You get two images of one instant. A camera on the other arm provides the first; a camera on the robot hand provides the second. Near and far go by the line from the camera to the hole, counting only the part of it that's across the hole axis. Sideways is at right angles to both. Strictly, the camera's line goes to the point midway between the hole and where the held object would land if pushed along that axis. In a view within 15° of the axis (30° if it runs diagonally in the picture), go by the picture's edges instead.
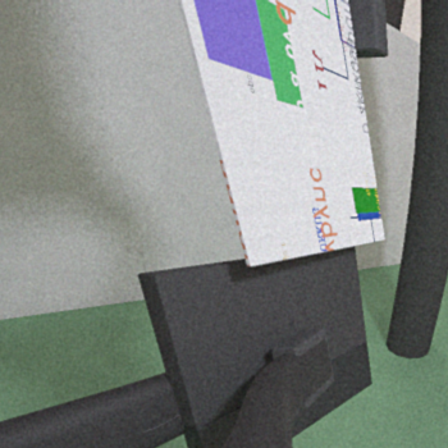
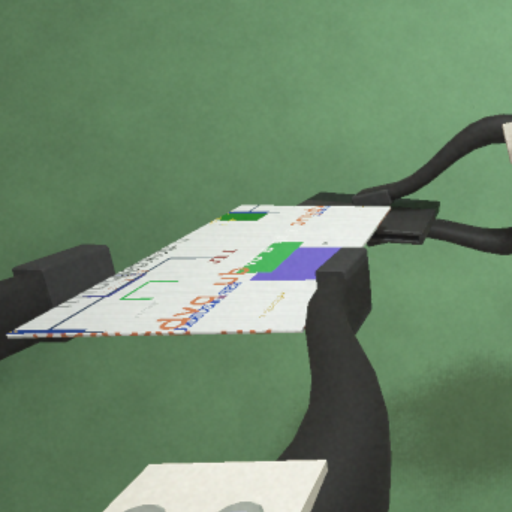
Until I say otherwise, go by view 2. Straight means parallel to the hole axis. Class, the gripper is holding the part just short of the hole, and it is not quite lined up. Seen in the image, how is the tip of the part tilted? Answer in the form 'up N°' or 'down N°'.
up 3°
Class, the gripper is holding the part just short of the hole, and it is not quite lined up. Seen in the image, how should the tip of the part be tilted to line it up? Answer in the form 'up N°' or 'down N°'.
down 3°
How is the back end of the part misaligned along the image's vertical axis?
Tilted down
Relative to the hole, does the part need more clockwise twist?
Yes.
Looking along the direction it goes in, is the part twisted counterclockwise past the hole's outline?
Yes.
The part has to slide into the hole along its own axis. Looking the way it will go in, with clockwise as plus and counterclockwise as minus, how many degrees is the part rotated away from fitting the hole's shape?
-4°
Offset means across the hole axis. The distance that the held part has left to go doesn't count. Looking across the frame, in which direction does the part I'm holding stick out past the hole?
To the left.
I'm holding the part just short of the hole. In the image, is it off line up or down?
up
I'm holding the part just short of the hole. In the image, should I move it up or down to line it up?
down
